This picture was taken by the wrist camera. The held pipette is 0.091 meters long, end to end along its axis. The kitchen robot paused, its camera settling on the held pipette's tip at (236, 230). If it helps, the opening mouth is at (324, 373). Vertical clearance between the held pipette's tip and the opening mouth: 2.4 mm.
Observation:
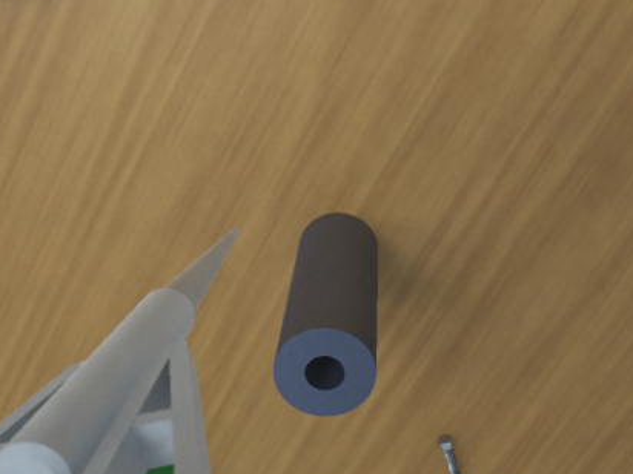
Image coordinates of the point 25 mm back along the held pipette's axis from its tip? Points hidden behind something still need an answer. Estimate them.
(203, 269)
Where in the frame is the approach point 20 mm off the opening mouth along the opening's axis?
(318, 433)
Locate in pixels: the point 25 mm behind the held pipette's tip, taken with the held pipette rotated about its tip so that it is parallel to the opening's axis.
(213, 292)
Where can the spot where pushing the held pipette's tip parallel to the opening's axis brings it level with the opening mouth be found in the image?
(238, 224)
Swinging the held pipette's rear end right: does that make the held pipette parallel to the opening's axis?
Yes
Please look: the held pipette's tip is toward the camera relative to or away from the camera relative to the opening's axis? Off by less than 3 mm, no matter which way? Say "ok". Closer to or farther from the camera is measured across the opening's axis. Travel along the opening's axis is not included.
Toward
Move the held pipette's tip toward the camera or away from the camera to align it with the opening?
Away
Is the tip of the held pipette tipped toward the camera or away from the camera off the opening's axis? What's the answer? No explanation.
Away
